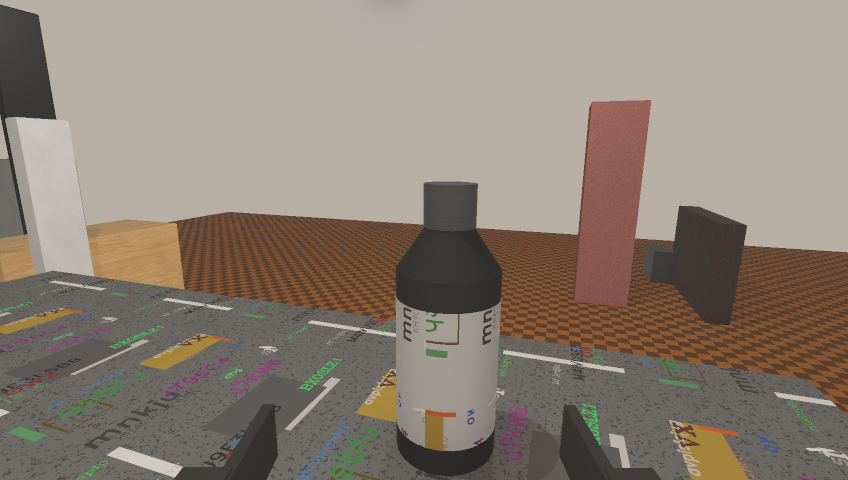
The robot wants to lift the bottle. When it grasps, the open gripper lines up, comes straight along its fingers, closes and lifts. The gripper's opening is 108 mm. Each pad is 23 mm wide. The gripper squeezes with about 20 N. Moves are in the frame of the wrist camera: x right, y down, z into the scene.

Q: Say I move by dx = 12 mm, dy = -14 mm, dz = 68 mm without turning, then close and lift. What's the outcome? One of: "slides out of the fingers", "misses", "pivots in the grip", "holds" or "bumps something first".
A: holds

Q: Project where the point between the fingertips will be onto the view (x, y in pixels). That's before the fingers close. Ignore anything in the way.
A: [442, 346]

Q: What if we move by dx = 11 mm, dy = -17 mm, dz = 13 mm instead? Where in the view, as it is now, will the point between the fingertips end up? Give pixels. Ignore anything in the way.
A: [447, 374]

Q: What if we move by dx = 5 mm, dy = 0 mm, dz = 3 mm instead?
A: [431, 426]

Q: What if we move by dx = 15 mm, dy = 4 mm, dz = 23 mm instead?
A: [455, 416]

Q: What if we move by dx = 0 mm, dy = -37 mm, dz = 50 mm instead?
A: [420, 310]
